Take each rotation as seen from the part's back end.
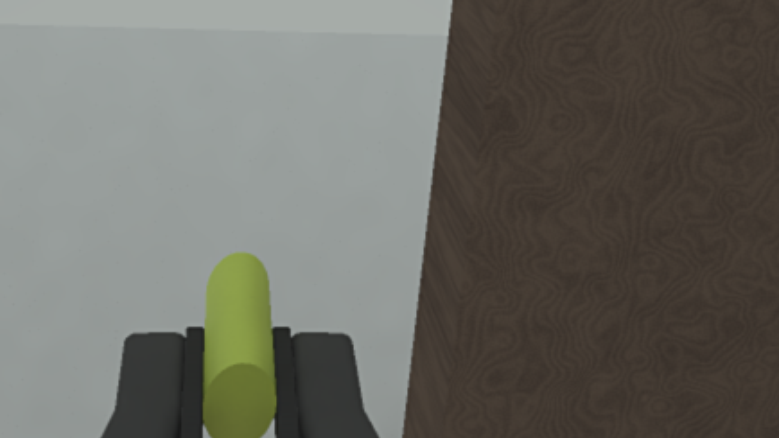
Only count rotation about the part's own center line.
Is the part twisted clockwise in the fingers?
yes

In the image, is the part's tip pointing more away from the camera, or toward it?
away

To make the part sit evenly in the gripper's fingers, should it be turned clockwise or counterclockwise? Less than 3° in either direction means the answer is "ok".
counterclockwise
